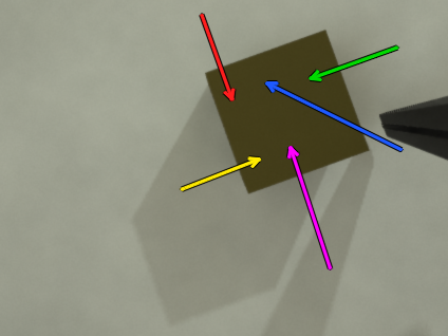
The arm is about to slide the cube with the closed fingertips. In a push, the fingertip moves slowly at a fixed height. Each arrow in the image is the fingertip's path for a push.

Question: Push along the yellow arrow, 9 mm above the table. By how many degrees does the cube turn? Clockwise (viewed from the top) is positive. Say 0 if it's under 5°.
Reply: -13
